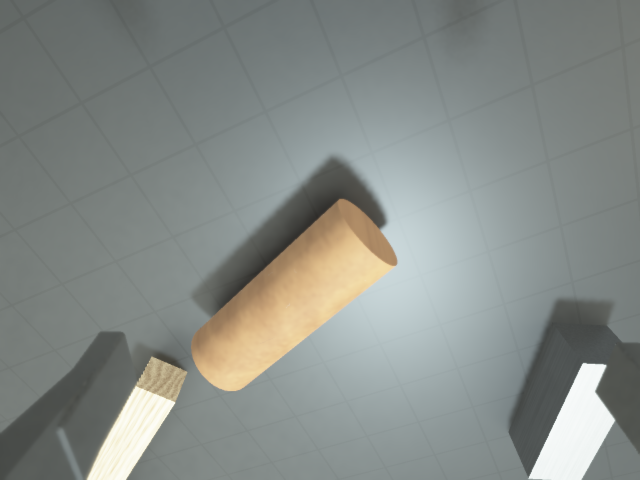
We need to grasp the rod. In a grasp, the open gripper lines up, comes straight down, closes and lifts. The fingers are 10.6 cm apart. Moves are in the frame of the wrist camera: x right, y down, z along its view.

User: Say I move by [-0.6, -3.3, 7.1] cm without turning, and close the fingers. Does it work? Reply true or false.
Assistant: false

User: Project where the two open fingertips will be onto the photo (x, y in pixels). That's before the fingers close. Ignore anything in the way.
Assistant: [196, 224] and [464, 229]

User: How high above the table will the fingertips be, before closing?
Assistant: 2.9 cm

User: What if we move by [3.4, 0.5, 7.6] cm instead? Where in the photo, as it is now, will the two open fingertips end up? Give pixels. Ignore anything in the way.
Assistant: [298, 316] and [559, 322]

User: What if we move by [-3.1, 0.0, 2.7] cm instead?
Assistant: [67, 331] and [432, 339]

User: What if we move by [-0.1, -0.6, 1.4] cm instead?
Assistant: [154, 319] and [562, 328]

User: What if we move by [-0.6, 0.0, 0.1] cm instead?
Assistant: [107, 355] and [574, 366]

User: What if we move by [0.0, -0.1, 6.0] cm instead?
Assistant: [205, 307] and [492, 313]
